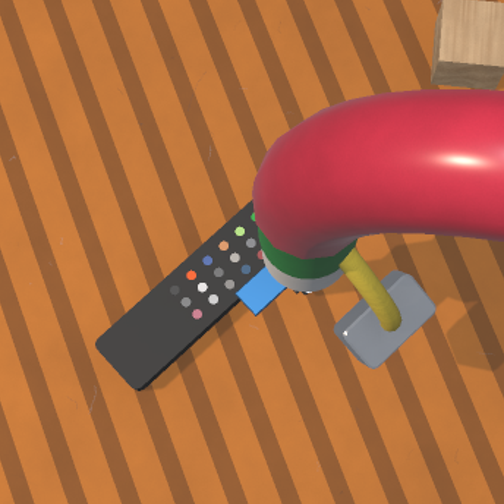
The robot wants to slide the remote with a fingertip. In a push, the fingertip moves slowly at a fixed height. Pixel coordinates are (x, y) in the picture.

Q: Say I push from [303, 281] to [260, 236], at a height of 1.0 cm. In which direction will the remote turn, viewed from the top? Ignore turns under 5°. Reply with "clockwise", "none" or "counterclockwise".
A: counterclockwise
